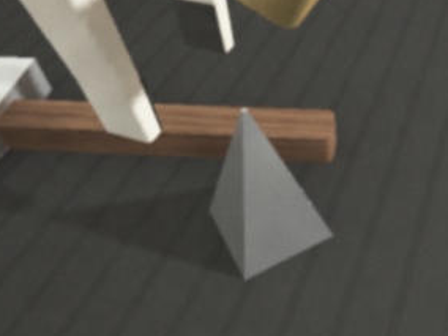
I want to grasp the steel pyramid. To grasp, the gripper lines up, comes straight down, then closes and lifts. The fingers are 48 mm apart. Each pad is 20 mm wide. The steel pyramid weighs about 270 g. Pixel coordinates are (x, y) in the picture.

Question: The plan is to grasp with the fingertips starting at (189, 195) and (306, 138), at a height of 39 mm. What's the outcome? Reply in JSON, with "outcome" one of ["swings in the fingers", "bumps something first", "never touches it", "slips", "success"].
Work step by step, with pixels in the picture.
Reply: Way in: clear.
The fingers overlap it by 26 mm from their tips.
Width at the pads: 16 mm
Once gripped, the pads press on it about 15° from head-on.
Weight: about 270 g
Center of mass: (264, 197), 0 mm horizontally from the middle of where it's gripped
The pads can hold that.
Answer: {"outcome": "success"}
